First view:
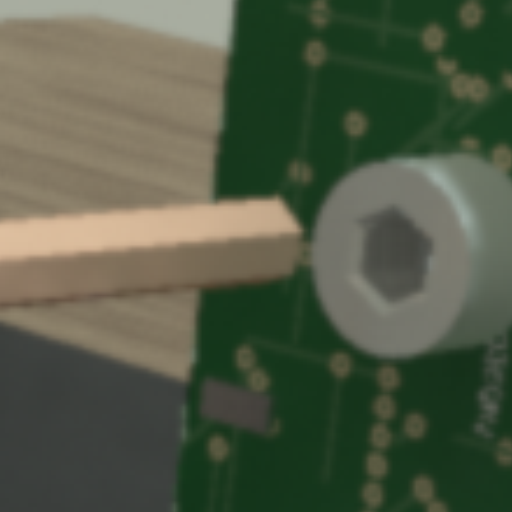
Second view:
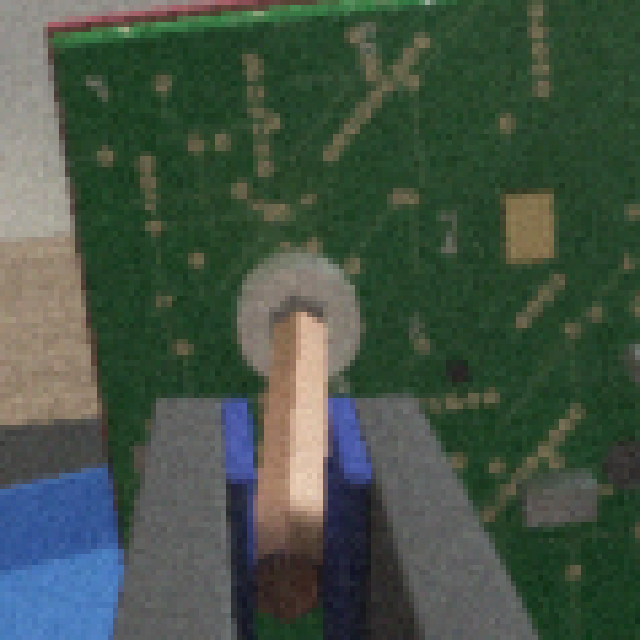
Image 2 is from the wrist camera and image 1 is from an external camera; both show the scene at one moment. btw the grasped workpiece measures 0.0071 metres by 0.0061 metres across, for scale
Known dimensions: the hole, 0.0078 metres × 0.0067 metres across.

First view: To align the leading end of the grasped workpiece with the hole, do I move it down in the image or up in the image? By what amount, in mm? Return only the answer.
Down, 2.8 mm

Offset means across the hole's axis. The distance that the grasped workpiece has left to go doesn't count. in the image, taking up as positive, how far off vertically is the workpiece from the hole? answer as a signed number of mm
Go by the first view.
+2.8 mm

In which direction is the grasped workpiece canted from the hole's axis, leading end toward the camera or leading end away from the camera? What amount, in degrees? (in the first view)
Toward, 4 degrees

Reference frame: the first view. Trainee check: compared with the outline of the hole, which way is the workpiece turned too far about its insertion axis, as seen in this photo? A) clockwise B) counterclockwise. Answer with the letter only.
A

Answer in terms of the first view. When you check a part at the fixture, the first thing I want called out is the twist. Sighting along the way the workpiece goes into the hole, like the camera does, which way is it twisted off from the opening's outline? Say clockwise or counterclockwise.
clockwise

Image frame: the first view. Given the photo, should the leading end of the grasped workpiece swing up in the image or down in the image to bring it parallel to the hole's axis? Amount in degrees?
Up, 1 degree
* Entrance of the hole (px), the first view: [389, 260]
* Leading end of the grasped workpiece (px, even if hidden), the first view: [273, 240]
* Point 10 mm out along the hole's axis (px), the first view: [314, 270]
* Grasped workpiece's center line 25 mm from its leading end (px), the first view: [51, 261]
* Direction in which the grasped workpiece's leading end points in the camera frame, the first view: [0.76, -0.13, 0.63]
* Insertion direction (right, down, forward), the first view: [0.72, -0.15, 0.68]
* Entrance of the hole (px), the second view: [300, 327]
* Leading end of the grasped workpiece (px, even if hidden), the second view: [299, 338]
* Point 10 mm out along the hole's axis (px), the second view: [304, 348]
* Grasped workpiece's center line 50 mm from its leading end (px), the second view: [292, 481]
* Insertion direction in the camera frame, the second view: [-0.01, -0.36, 0.93]
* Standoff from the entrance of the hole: 15.0 mm
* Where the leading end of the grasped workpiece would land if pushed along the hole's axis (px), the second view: [293, 307]
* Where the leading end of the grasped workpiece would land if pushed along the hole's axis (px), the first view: [387, 225]

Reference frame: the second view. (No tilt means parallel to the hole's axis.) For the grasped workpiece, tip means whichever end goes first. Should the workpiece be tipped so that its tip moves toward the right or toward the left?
Its tip should move toward the left.

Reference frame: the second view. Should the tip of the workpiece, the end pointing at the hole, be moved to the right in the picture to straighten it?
No

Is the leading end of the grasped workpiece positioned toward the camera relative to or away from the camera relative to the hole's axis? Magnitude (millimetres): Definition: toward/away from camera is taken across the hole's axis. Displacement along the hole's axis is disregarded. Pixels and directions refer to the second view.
Toward, 2.8 mm

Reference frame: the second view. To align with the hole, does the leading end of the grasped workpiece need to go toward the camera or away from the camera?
Away
